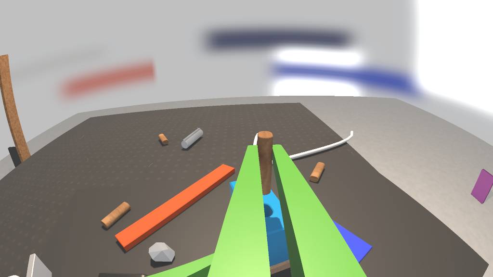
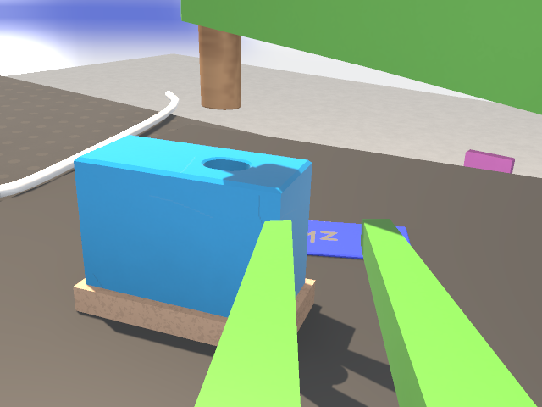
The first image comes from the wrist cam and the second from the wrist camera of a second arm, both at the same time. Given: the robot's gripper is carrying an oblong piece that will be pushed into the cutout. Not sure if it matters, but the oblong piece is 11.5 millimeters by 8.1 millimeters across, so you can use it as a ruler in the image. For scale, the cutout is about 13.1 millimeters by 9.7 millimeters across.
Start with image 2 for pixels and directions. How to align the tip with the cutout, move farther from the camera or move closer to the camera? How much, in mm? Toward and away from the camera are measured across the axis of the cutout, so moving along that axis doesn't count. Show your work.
Image 2: tip at (221, 106), cutout at (226, 163)
Image 1: tip at (263, 190), cutout at (264, 209)
Let g be the gap along the axis, d the offset away from image 2's camera, and s the offset to the right in image 2
s ≈ -1.5 mm
In image 2 it looks 14.9 mm out along the axis: 0.95 g + 0.32 d = 14.9
In image 1 it looks -0.8 mm across the axis (right is positive): 0.66 d + 0.75 s = -0.8
Solving: g = 15.5 mm, d = 0.5 mm
=> 0.5 mm closer

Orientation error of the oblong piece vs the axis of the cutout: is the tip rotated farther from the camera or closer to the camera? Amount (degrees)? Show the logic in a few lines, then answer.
Tip at (221, 106)
10 mm back along its center line: (220, 67)
If it were straight, that would be at (221, 68)
The difference has a component of 0.3 px farther from the camera
At about 0.64 px/mm, that's 0.3 / 0.64 = 0.5 mm
Its tail end leans asin(0.5 / 10) = 3° that way, so its tip points closer to the camera
=> 3 degrees closer

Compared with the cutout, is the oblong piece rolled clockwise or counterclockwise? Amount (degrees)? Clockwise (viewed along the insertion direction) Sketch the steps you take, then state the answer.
Across its tip, its midline runs from (206, 104) to (237, 109)
Matched to the cutout, that would run from (201, 105) to (241, 108)
So it's rolled about 19° clockwise
=> 19 degrees clockwise

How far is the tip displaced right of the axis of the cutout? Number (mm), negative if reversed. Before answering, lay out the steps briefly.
Tip at (221, 106), cutout at (226, 163)
Gap along the axis ≈ 15.6 mm
Pushed straight in, it lands at (221, 163)
Its miss has a component of 5.5 px left
Scale that way ≈ 3.68 px/mm
Offset = 5.5 / 3.68 = 1.5 mm
=> -1.5
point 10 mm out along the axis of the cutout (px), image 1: (264, 198)
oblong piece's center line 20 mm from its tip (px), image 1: (264, 161)
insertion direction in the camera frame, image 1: [0.03, 0.92, 0.40]
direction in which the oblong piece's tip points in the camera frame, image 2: [0.00, 0.94, 0.33]
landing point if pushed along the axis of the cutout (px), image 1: (263, 208)

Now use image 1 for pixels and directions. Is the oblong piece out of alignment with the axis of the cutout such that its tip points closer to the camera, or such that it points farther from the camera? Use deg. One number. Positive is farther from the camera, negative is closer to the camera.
-3
